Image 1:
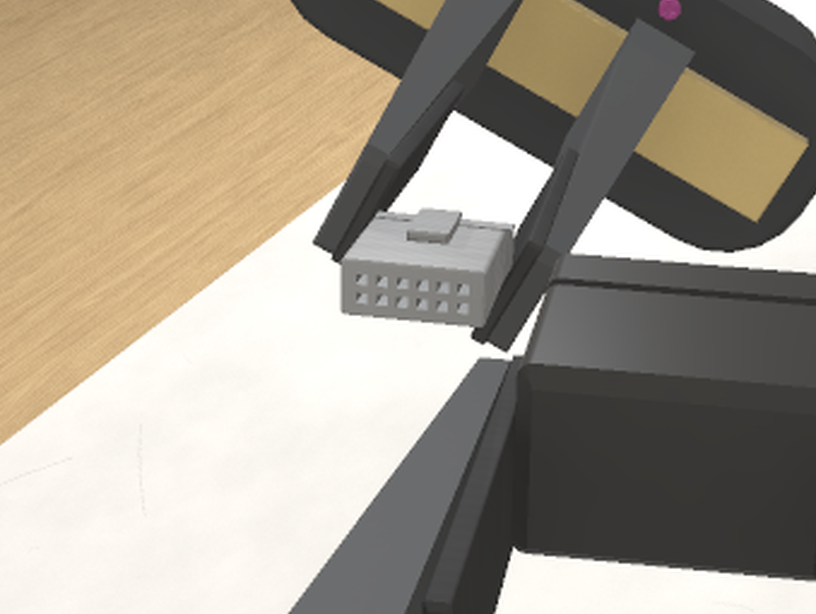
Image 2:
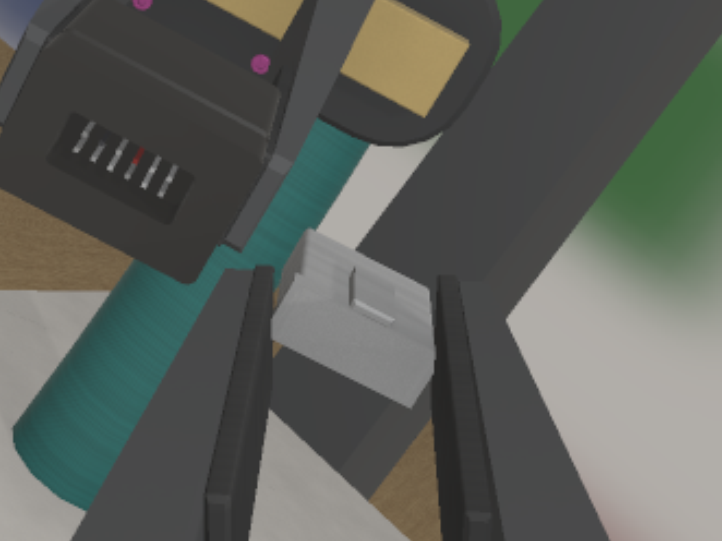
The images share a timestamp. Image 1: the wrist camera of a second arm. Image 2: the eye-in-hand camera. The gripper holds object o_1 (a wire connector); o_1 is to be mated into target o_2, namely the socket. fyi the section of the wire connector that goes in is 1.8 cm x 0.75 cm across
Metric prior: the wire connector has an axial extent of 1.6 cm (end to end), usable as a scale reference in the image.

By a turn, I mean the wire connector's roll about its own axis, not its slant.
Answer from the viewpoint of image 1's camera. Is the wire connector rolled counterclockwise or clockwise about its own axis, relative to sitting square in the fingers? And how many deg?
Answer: Counterclockwise, 26 degrees
